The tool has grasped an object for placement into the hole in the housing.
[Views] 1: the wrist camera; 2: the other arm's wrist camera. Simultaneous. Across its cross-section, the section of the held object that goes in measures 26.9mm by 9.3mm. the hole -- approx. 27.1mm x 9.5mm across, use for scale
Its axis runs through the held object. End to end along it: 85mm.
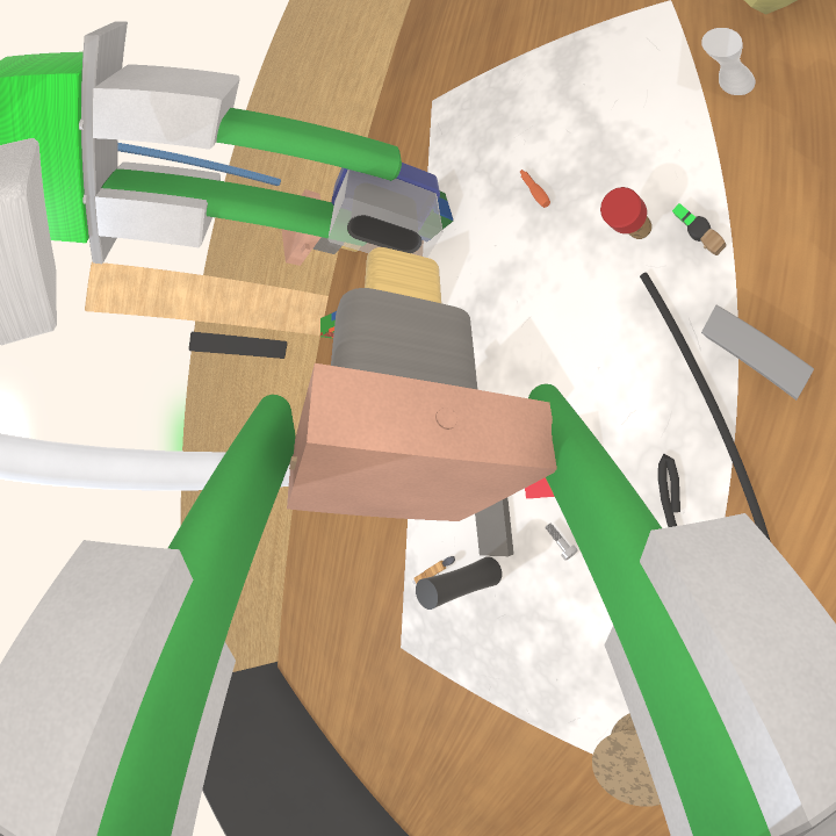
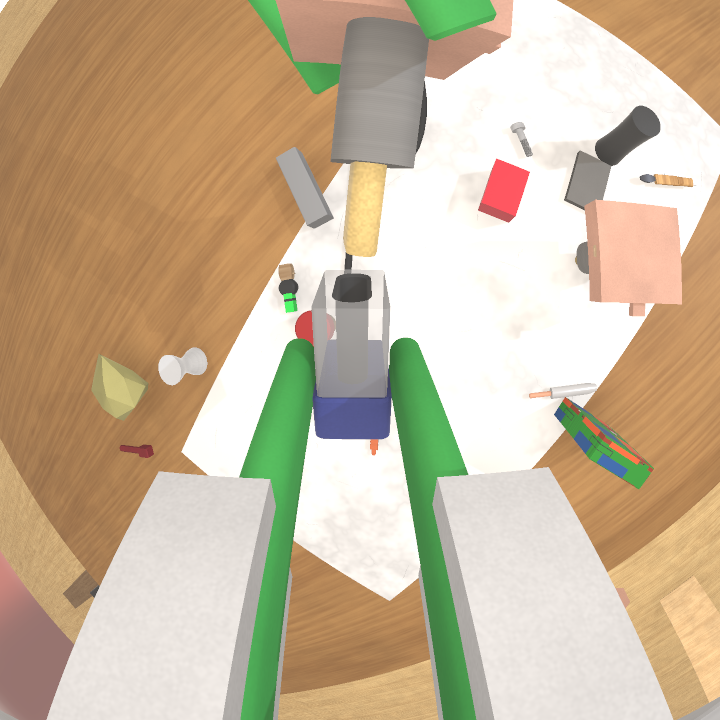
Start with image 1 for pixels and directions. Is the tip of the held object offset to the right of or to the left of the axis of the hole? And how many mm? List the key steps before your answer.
Leading end at (403, 261), hole at (385, 234)
Gap along the axis ≈ 10.4 mm
Pushed straight in, it lands at (402, 244)
Its miss has a component of 17.6 px right
Scale that way ≈ 2.68 px/mm
Offset = 17.6 / 2.68 = 6.6 mm
Answer: right, 6.6 mm

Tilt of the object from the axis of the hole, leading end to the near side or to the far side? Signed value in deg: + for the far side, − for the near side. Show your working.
Leading end at (403, 261)
50 mm back along its center line: (403, 380)
If it were straight, that would be at (408, 370)
The difference has a component of 10.5 px to the far side
At about 2.07 px/mm, that's 10.5 / 2.07 = 5.1 mm
Its back end leans asin(5.1 / 50) = 6° that way, so its leading end points to the near side
Answer: -6

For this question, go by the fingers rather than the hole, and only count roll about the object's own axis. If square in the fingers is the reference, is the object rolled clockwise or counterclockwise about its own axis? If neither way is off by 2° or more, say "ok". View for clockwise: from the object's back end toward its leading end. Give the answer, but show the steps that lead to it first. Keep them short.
Across its leading end, its midline runs from (369, 253) to (435, 269)
Square in the fingers, that would run from (368, 262) to (438, 260)
So it's rolled about 20° clockwise
Answer: clockwise

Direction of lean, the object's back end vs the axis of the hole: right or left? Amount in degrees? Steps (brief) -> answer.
Leading end at (403, 261)
50 mm back along its center line: (403, 380)
If it were straight, that would be at (408, 370)
The difference has a component of 4.3 px left
At about 3.44 px/mm, that's 4.3 / 3.44 = 1.2 mm
Its back end leans asin(1.2 / 50) = 1° that way, so its leading end points right
Answer: left, 1°

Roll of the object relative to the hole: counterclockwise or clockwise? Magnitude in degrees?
counterclockwise, 6°

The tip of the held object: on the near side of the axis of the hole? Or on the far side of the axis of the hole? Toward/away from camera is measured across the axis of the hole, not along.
far side

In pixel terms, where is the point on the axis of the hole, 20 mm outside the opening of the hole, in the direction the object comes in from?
(384, 268)

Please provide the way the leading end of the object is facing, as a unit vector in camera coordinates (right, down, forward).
[-0.02, -0.90, 0.44]

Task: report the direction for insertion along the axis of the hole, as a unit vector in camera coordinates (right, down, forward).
[-0.05, -0.85, 0.53]

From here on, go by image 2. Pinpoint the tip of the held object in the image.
(358, 247)

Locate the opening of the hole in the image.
(352, 286)

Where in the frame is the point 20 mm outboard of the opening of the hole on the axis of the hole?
(352, 221)

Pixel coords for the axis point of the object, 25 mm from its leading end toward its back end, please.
(366, 170)

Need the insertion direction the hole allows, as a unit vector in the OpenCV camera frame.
[0.00, 0.88, 0.48]

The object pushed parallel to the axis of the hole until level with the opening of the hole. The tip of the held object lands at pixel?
(358, 278)
